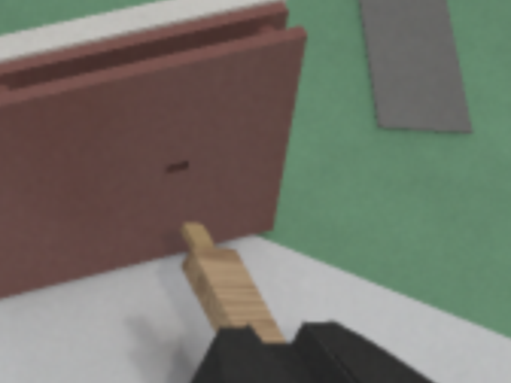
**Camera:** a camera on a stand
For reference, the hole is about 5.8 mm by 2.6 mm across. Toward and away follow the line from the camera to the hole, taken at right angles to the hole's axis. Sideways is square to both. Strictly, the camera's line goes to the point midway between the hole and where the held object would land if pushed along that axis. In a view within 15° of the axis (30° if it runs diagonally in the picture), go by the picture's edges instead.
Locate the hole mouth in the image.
[177, 167]
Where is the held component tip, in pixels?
[191, 226]
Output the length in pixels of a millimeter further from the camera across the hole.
2.9
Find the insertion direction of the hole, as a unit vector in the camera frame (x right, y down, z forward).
[-0.37, -0.59, 0.72]
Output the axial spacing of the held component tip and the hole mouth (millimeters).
19
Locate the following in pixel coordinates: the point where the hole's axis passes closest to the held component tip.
[214, 222]
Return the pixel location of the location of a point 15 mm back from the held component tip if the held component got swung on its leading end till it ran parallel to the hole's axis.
[222, 272]
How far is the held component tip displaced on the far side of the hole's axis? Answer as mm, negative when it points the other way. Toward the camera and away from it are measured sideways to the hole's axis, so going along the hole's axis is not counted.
-3
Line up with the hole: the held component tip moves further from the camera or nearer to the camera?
further
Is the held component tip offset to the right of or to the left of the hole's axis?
left
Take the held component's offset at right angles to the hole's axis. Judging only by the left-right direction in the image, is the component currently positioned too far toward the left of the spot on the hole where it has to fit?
Yes
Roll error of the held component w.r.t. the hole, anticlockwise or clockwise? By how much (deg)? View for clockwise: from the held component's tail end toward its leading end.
Hard to tell from this view: somewhere between 37° clockwise and 12° anticlockwise. A closer look or another angle would help.
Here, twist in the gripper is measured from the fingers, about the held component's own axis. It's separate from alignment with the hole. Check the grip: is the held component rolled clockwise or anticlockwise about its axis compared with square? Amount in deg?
Unclear from this view: probably between 14° clockwise and 35° anticlockwise. A closer look or another angle would help.
